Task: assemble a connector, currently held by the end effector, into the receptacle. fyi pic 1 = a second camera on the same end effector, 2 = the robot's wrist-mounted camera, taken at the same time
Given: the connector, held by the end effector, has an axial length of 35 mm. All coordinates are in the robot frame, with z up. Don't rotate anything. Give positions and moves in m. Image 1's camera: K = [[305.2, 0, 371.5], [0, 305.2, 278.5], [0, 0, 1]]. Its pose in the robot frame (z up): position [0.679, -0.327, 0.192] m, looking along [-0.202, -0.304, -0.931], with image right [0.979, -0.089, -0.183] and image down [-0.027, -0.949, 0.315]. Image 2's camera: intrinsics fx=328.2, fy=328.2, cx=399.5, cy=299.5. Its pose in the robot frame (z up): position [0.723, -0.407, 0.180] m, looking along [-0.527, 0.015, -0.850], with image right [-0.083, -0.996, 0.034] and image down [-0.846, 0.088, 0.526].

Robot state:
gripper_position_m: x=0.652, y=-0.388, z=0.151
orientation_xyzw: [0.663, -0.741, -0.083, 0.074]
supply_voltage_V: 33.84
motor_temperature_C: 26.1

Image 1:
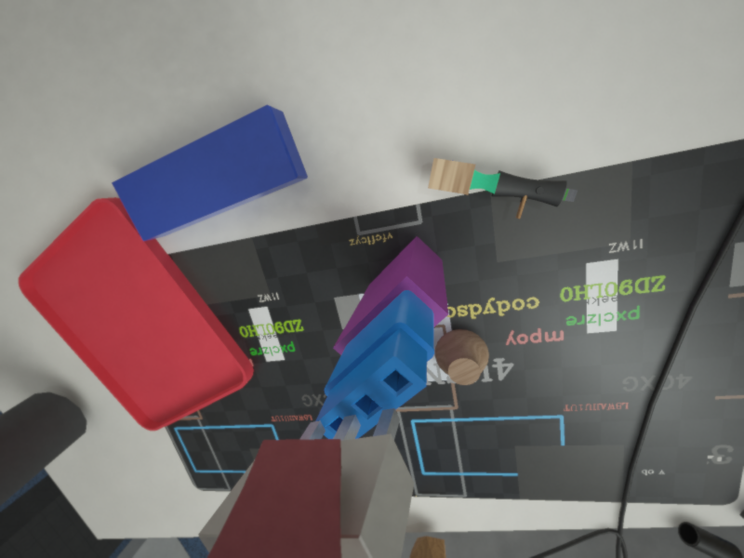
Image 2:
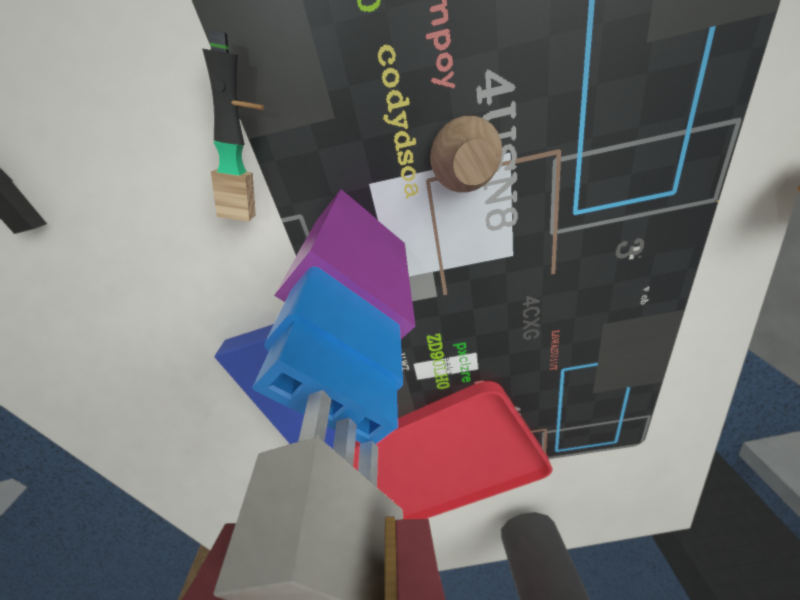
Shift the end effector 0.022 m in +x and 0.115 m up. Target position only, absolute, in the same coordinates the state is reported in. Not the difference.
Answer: x=0.674, y=-0.388, z=0.266
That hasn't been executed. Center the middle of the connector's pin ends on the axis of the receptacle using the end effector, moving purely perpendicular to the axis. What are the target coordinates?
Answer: x=0.656, y=-0.384, z=0.151
